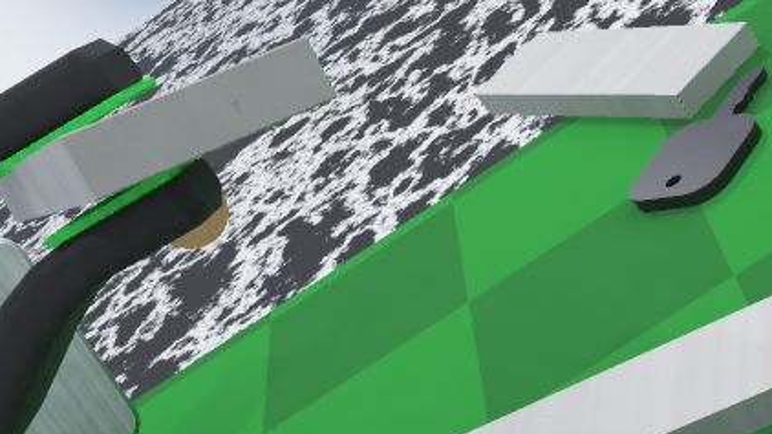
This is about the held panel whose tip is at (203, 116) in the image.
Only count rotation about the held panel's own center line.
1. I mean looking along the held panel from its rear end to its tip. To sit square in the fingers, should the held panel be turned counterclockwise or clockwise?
Clockwise
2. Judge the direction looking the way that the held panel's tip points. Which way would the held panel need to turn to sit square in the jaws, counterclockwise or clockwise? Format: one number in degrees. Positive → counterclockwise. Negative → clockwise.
-8
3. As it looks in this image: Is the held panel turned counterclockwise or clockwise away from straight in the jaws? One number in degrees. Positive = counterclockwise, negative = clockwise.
-8
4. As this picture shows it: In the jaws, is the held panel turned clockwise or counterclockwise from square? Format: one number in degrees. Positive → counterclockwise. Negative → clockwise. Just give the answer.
-8
